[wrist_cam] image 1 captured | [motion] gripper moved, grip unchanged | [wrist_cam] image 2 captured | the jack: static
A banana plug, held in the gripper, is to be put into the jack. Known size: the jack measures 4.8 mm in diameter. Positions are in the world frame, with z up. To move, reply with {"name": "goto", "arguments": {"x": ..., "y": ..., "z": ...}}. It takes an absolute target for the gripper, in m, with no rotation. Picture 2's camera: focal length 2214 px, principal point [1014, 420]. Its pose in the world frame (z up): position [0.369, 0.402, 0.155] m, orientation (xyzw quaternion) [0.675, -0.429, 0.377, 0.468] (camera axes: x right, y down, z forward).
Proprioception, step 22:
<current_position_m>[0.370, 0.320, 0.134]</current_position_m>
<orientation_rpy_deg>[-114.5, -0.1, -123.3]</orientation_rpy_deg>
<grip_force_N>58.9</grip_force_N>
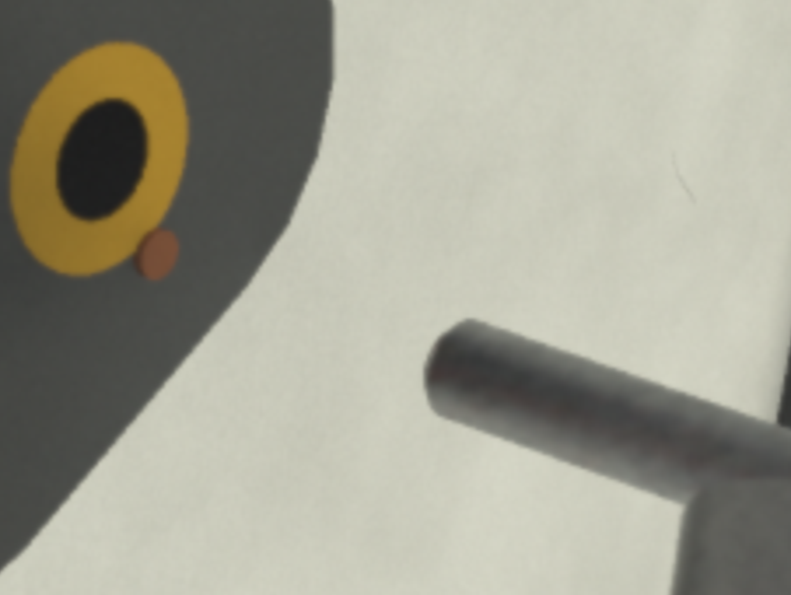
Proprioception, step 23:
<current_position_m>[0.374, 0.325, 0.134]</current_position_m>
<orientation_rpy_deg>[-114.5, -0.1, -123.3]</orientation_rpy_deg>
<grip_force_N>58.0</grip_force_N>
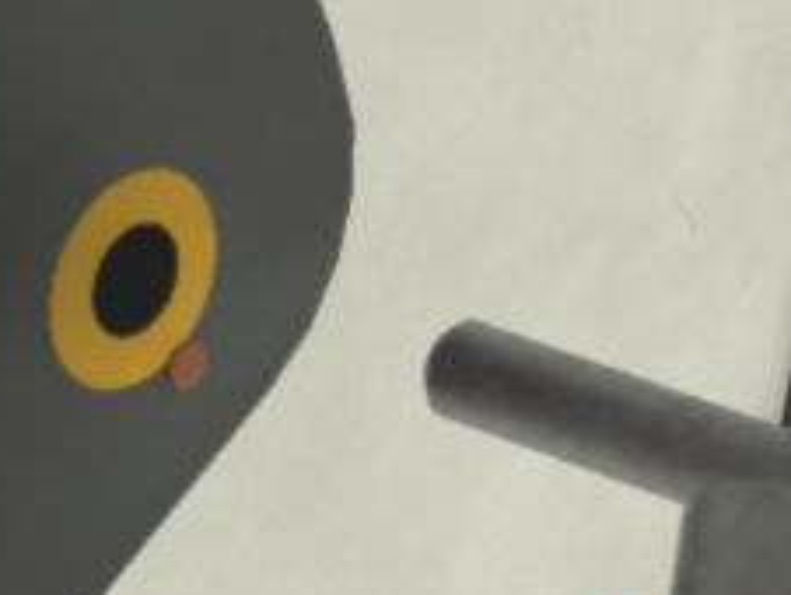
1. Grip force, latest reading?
58.0 N
